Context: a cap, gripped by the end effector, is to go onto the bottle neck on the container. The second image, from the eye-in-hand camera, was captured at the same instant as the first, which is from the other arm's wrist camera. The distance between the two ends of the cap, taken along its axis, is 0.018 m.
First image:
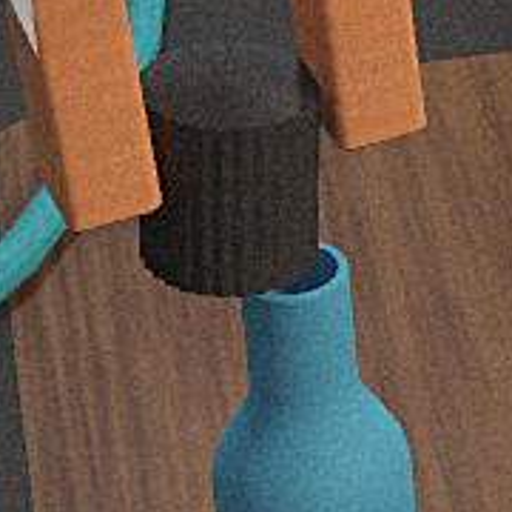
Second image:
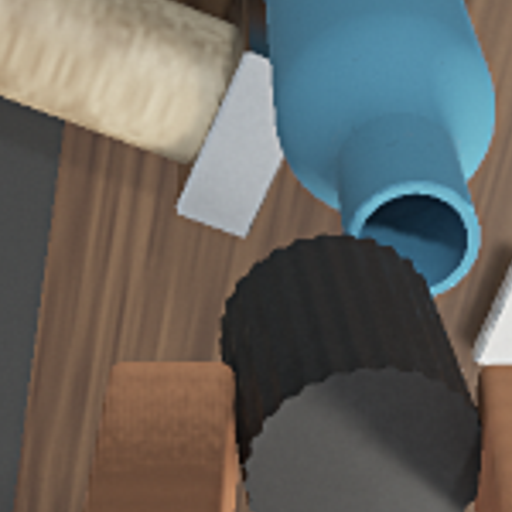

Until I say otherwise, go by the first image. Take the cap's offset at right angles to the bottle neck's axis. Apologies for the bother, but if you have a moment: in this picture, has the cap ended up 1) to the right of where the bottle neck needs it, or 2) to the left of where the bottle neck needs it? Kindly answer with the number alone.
2

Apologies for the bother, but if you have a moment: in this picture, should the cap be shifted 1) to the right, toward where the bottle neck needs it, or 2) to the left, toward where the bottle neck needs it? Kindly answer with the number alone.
1

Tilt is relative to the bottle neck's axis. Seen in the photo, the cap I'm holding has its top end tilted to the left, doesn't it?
No

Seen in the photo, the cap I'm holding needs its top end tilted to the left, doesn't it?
Yes

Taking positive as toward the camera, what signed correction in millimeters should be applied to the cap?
-5.5 mm

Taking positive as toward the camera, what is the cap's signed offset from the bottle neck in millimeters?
+5.5 mm

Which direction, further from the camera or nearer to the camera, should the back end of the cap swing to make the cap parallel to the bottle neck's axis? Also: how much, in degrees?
1° nearer

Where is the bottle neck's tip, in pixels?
(293, 269)

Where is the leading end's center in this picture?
(229, 249)

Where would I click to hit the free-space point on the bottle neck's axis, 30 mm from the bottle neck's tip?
(268, 6)

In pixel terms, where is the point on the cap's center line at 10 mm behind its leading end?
(228, 160)

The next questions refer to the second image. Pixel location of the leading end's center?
(327, 329)

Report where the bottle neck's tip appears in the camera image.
(413, 243)

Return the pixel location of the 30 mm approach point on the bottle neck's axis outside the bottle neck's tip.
(460, 464)

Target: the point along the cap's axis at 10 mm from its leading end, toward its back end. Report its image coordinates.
(347, 401)

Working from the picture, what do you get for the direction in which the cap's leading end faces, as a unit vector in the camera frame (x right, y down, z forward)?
[-0.14, -0.55, 0.82]

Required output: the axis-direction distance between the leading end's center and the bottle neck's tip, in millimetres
6.8

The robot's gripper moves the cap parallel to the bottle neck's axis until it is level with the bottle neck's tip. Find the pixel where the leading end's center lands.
(322, 285)

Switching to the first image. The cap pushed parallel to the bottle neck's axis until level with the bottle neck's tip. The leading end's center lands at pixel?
(235, 307)
